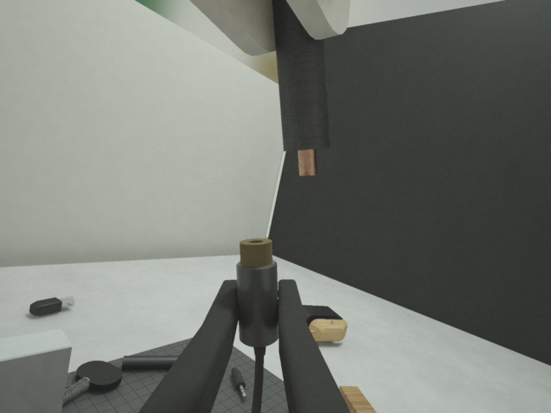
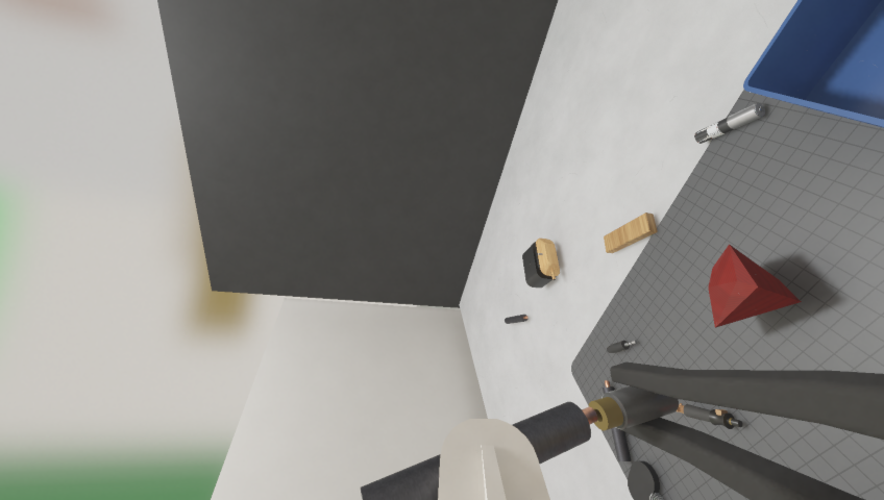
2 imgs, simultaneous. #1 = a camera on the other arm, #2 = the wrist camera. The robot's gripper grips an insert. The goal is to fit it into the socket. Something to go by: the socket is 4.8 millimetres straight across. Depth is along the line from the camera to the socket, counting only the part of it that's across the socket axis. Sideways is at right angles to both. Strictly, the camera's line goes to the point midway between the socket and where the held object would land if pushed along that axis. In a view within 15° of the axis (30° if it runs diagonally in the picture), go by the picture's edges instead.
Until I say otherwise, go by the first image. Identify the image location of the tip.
(308, 174)
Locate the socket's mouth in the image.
(255, 241)
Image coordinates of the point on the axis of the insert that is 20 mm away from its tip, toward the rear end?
(303, 91)
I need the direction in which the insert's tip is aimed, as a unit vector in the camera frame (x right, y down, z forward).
[0.08, 0.98, 0.18]
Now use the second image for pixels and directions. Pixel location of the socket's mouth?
(597, 415)
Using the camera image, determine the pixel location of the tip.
(592, 414)
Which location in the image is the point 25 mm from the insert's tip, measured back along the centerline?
(525, 444)
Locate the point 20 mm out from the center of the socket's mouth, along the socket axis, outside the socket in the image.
(554, 429)
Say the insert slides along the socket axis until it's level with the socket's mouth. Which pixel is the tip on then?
(648, 397)
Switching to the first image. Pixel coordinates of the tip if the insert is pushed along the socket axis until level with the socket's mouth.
(310, 260)
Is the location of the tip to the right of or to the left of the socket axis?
Right
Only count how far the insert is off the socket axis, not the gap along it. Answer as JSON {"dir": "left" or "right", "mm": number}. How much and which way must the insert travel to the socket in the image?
{"dir": "left", "mm": 15.8}
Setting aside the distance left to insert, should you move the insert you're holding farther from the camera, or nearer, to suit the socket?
Farther
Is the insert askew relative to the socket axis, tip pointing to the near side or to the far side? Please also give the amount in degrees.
5.2° to the far side
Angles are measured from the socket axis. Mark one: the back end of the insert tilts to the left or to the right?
left
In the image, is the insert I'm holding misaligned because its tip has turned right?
Yes
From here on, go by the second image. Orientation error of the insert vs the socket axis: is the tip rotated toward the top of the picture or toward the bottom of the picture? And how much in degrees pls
5.0° up
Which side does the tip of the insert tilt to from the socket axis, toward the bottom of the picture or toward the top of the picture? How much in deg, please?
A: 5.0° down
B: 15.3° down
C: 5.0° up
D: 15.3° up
C
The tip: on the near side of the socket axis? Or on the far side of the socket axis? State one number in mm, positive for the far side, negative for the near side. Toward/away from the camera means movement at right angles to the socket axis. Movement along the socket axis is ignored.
-31.9
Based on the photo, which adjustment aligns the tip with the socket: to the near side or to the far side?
Far side
